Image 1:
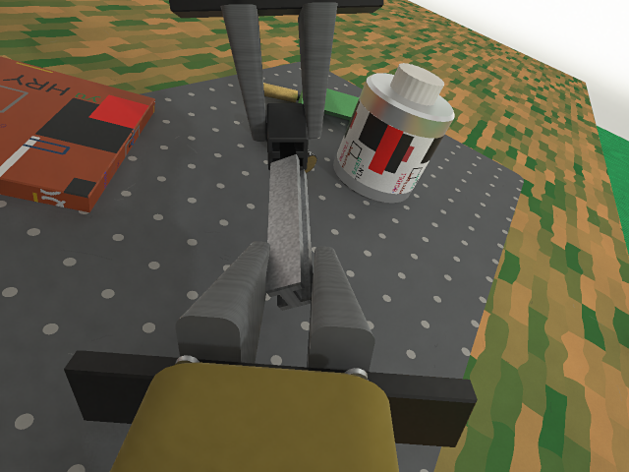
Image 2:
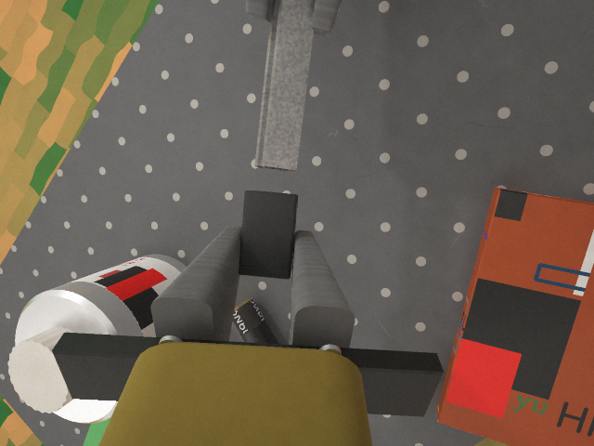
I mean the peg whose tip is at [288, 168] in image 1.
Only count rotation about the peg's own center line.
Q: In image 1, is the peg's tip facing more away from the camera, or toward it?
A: away
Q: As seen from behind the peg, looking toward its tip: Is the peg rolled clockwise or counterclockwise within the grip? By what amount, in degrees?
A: 24° counterclockwise
